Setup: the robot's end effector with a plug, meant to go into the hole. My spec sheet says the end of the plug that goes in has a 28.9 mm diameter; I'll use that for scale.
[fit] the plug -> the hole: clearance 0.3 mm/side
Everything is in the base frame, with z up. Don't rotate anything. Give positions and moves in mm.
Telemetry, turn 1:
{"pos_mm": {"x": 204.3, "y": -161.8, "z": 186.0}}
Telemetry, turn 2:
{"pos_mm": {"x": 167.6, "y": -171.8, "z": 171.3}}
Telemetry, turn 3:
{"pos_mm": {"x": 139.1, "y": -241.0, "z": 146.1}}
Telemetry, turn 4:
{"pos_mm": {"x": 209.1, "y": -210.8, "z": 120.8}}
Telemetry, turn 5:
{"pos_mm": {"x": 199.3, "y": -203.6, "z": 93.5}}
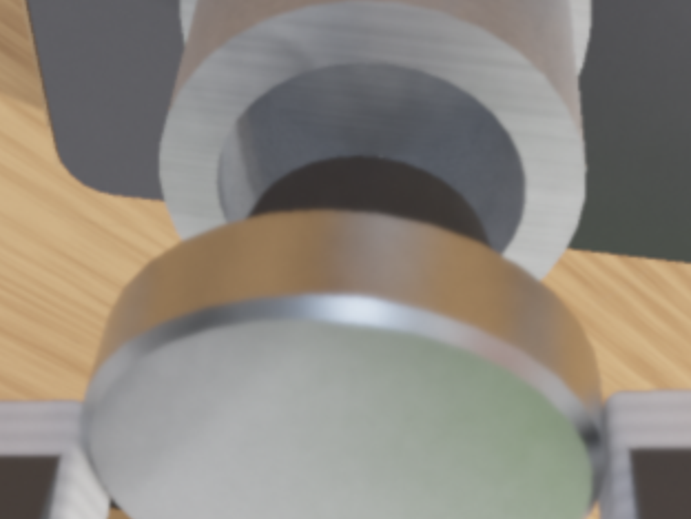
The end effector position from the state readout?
{"x": 199.3, "y": -203.6, "z": 93.5}
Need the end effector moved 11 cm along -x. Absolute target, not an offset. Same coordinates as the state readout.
{"x": 89.3, "y": -203.6, "z": 93.5}
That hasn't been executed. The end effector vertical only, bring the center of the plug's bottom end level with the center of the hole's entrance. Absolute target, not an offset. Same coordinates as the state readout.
{"x": 199.3, "y": -203.6, "z": 86.2}
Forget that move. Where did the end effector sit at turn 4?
{"x": 209.1, "y": -210.8, "z": 120.8}
